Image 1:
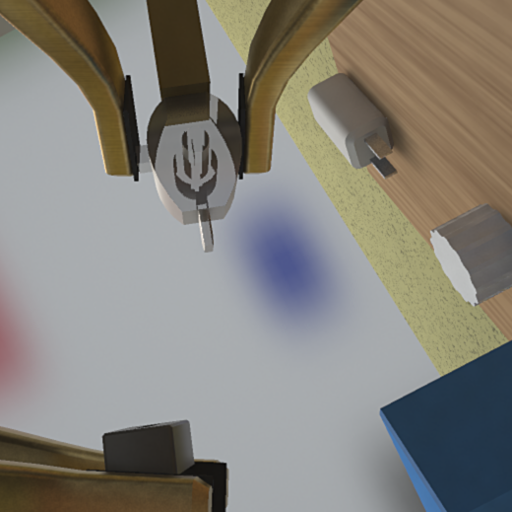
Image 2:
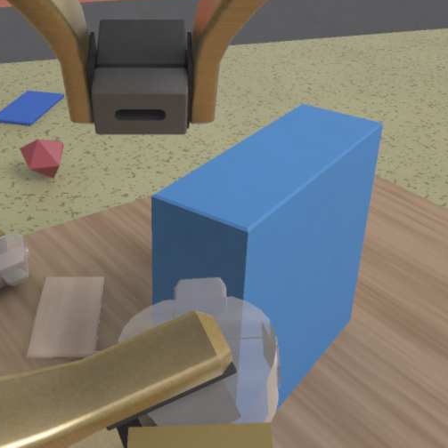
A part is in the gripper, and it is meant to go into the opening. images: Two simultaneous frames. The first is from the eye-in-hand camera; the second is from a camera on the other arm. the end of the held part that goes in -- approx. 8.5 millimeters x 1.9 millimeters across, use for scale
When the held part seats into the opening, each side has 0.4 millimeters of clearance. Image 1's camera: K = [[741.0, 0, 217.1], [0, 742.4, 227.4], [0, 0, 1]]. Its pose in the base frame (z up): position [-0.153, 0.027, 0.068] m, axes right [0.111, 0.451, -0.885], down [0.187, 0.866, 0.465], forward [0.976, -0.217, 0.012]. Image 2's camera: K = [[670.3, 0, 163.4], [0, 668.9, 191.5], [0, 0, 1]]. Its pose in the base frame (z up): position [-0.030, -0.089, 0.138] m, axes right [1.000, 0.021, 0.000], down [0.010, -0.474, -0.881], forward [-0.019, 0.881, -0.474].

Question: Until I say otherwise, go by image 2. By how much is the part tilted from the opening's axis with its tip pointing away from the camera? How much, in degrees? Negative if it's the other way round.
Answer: +1
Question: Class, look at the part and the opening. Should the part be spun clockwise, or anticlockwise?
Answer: clockwise
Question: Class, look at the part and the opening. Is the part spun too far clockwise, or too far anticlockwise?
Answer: anticlockwise
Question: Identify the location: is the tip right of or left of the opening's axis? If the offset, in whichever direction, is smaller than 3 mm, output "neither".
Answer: Right
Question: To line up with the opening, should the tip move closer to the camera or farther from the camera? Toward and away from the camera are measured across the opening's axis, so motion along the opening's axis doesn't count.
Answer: Closer
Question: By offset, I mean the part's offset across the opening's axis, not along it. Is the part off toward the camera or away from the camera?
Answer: away from the camera
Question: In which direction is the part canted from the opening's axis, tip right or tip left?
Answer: Right
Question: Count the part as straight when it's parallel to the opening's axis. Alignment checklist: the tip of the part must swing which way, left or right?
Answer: left
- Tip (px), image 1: [208, 248]
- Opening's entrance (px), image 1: [148, 425]
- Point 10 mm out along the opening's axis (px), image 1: [141, 360]
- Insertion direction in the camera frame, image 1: [0.13, 0.97, -0.22]
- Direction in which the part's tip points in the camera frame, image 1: [0.16, 0.97, -0.20]
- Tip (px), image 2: [199, 281]
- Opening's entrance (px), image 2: [140, 115]
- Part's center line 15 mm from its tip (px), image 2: [200, 362]
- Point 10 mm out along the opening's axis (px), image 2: [138, 153]
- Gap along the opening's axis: 28.0 mm
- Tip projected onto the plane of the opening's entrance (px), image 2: [194, 161]
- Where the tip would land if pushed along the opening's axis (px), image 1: [230, 413]
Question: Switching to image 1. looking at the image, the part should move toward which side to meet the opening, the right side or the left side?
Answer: the left side
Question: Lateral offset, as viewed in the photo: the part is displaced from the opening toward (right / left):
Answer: Right
